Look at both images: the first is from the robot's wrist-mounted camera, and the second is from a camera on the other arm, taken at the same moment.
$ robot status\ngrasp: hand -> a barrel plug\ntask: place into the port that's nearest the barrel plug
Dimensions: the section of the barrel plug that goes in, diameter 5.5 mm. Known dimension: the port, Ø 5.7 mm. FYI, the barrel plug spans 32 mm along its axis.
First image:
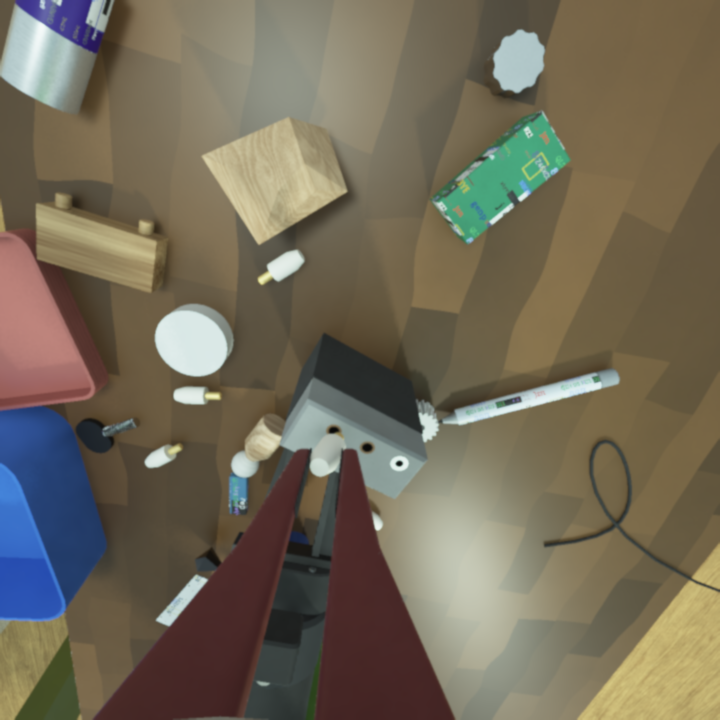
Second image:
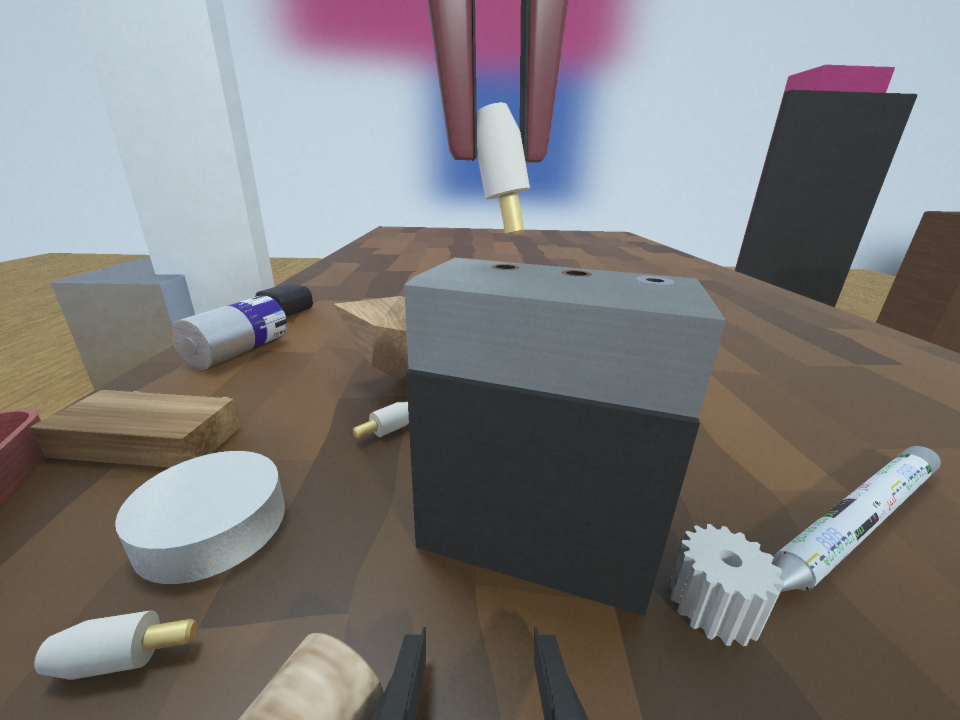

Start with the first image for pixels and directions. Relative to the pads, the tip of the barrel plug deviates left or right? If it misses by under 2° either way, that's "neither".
Right
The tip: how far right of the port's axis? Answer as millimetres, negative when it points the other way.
2.8
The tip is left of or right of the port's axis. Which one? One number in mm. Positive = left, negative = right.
-2.8
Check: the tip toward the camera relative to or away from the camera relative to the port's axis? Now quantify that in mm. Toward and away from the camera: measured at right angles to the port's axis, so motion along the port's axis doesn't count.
Toward, 2.7 mm
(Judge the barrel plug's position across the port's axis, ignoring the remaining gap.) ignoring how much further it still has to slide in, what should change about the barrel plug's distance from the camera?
make it farther
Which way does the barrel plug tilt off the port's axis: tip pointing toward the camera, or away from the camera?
Away
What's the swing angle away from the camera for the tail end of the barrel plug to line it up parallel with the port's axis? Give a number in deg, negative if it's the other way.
11
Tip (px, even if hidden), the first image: (338, 437)
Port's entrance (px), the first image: (333, 431)
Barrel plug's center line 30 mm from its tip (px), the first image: (320, 465)
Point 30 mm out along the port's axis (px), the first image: (329, 469)
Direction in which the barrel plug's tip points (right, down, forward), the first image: [0.19, -0.22, 0.96]
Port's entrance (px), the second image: (505, 266)
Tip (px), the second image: (515, 234)
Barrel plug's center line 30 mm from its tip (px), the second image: (493, 118)
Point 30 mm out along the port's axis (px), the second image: (511, 148)
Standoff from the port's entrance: 8.6 mm
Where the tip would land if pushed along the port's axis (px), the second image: (513, 265)
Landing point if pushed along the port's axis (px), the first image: (339, 427)
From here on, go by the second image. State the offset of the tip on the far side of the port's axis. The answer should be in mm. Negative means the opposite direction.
3.2
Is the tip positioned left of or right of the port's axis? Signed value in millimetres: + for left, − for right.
-2.3
